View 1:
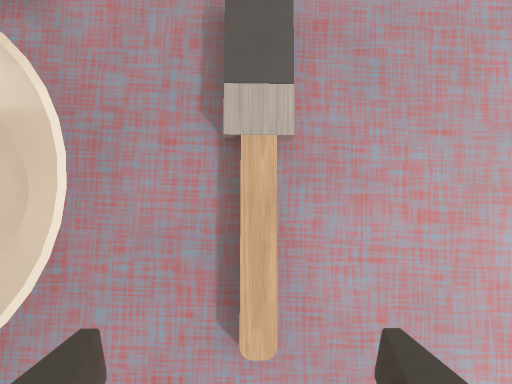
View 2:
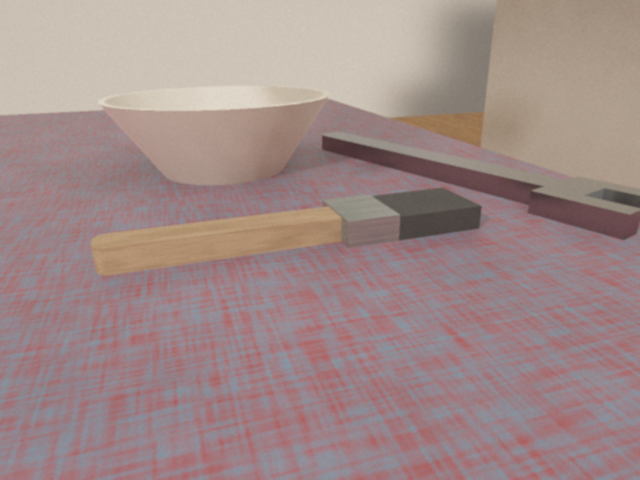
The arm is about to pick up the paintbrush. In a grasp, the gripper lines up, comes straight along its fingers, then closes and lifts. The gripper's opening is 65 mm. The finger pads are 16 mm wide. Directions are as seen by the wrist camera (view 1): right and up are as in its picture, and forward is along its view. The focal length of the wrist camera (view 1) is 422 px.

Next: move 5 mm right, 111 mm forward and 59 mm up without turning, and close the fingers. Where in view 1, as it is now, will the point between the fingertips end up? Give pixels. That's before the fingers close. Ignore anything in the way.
[259, 149]

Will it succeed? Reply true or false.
true
